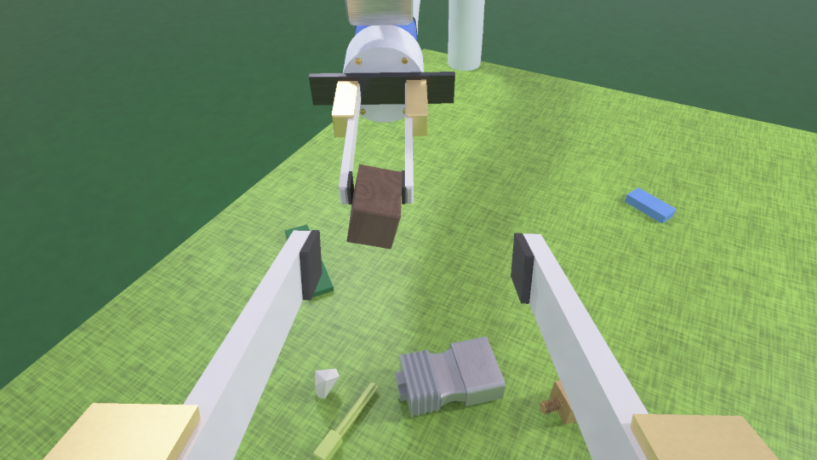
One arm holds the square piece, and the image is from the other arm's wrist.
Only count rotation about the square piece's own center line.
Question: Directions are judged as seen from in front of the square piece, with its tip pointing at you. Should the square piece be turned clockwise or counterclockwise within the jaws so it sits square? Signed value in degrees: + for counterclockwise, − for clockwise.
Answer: 13.6
